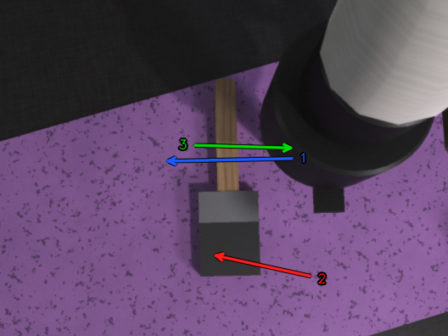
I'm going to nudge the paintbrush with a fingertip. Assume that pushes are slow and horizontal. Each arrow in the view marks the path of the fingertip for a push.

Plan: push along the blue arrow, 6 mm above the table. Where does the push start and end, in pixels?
From (291, 158) to (168, 161)

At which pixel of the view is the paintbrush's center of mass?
(227, 196)

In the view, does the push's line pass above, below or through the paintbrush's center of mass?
Above it

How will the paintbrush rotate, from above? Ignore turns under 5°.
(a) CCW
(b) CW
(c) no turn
a
